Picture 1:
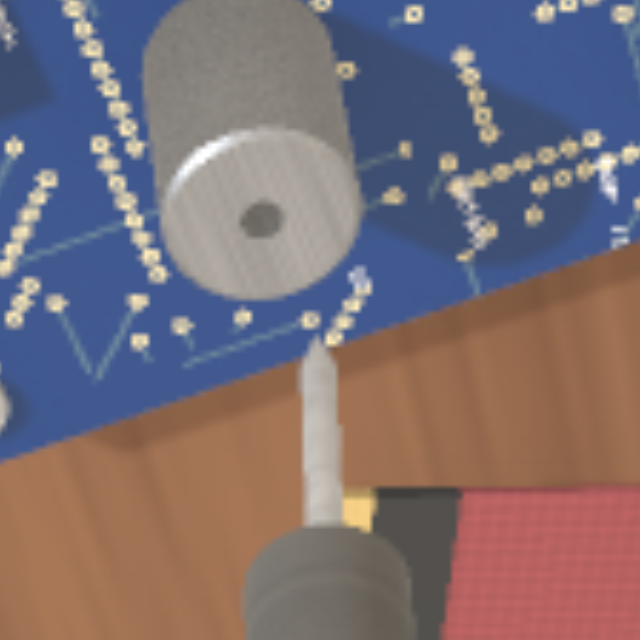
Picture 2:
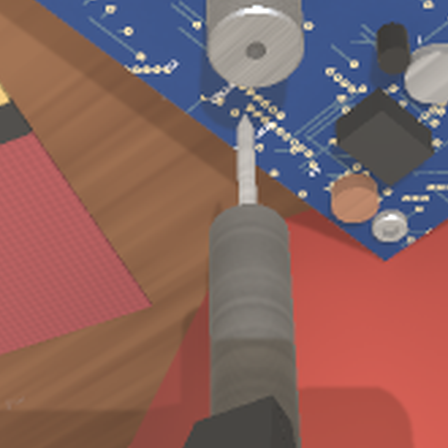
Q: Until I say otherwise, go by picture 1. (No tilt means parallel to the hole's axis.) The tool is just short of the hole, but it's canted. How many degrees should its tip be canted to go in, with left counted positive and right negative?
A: +4°
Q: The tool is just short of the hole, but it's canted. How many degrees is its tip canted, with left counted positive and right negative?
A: -4°
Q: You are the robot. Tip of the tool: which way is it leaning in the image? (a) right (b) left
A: a
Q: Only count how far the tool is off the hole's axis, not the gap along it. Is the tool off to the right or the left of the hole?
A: It's off to the right.
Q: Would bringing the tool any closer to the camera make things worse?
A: No
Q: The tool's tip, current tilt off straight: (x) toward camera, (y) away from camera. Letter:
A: y
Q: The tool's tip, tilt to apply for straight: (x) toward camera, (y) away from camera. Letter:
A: x
